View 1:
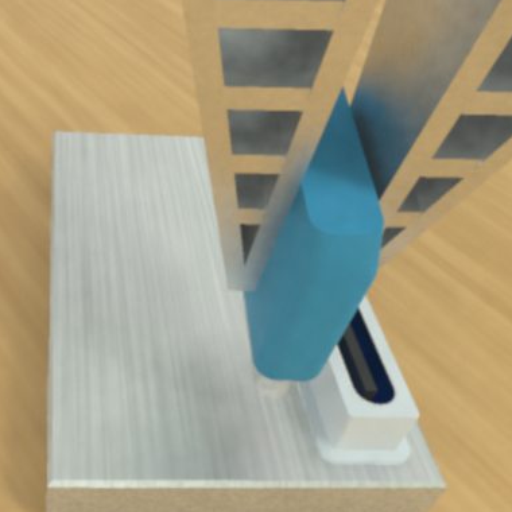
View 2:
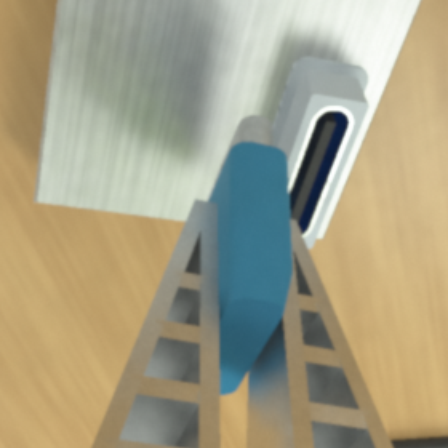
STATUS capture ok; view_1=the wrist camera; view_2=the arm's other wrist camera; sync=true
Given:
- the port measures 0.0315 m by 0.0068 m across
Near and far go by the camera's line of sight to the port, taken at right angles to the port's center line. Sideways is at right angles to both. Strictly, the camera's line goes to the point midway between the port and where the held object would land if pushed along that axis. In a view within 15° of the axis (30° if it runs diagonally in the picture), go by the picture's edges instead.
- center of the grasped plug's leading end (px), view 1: x=263, y=315
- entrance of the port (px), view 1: x=349, y=330
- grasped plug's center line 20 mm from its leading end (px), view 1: x=291, y=241
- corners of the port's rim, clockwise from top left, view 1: x=307, y=268, x=342, y=269, x=400, y=403, x=358, y=403
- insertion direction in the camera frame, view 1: [-0.07, 0.73, 0.68]
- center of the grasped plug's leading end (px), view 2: x=234, y=174
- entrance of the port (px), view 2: x=312, y=177
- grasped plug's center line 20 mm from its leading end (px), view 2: x=233, y=257
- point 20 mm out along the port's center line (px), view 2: x=331, y=244
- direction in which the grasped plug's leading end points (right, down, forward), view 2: [0.00, -0.77, 0.64]
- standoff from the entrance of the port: 3 mm
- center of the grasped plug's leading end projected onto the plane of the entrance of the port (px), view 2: x=232, y=165
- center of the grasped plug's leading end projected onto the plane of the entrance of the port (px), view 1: x=259, y=327
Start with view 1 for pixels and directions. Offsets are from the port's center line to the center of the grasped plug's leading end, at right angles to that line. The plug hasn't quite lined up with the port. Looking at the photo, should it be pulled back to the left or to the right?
It should be pulled back to the right.
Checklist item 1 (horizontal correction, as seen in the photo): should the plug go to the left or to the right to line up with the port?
Right
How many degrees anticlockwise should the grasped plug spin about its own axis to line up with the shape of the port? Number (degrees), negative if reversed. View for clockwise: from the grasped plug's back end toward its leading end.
3
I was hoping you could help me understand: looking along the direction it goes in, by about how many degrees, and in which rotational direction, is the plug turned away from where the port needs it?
3° clockwise
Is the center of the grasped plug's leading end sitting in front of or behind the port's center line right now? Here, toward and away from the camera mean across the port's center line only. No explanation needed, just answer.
in front
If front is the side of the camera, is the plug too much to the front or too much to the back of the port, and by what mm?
Too much to the front, 8 mm.
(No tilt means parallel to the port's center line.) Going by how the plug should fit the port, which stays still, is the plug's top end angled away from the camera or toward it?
The top end is angled 11 degrees toward the camera.
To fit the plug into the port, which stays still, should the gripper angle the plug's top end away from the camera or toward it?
Angle the top end 11 degrees away from the camera.
